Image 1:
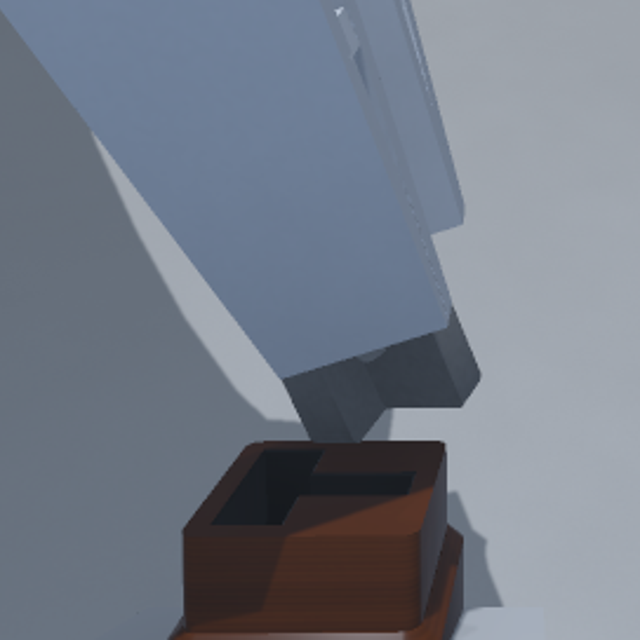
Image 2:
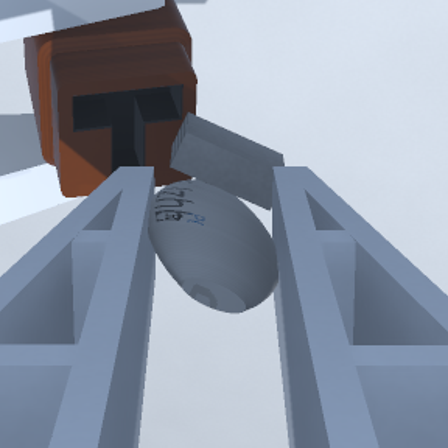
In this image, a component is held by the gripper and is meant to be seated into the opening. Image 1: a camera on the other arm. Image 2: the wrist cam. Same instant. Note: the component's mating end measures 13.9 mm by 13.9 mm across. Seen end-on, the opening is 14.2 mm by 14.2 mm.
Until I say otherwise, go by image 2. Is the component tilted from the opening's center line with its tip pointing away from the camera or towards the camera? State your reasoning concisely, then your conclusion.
If it were straight, the component would be seen about 41° from end-on
It's seen about 20° from end-on
Its rear end leans 41 - 20 = 21° towards the camera, so its tip points away from the camera
Answer: away
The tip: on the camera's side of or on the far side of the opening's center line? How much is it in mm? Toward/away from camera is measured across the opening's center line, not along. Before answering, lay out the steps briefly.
Image 2: tip at [213, 176], opening at [128, 136]
Image 1: tip at [412, 395], opening at [325, 483]
Let g be the gap along the axis, d the offset away from image 2's camera, and s the offset to the right in image 2
s ≈ 8.8 mm
In image 2 it looks 8.7 mm out along the axis: 0.61 g + 0.79 d - 0.04 s = 8.7
In image 1 it looks 7.1 mm out along the axis: 0.92 g + 0.03 d + 0.4 s = 7.1
Solving: g = 3.6 mm, d = 8.7 mm
Answer: 8.7 mm to the far side
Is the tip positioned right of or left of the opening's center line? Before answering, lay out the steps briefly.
Tip at [213, 176], opening at [128, 136]
Gap along the axis ≈ 3.7 mm
Pushed straight in, it lands at [206, 160]
Its miss has a component of 65.5 px right
Scale that way ≈ 7.41 px/mm
Offset = 65.5 / 7.41 = 8.8 mm
Answer: right
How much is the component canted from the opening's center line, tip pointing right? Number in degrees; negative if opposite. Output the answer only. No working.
8
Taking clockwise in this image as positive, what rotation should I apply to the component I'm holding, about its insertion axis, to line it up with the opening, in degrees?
-25°
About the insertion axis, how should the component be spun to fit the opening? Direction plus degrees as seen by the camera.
CCW 25°
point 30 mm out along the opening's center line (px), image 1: [320, 131]
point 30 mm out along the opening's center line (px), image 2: [178, 293]
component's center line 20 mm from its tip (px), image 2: [213, 235]
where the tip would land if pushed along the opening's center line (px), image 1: [412, 432]
